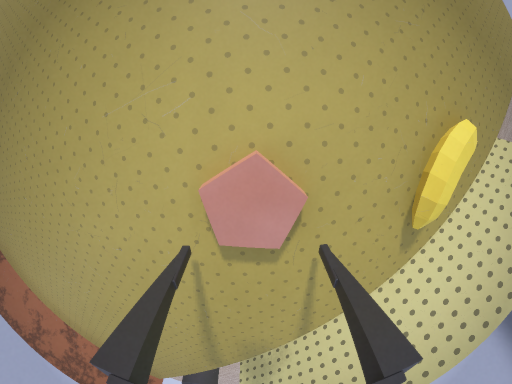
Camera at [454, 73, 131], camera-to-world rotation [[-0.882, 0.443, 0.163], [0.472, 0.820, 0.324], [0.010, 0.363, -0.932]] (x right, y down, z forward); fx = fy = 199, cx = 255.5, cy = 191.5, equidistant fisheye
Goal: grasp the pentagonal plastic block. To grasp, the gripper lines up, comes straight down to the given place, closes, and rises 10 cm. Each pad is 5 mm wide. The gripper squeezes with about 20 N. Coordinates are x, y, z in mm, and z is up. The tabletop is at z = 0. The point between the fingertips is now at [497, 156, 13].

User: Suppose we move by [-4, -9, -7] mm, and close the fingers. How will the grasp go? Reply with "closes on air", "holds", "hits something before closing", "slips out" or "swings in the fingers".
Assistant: holds
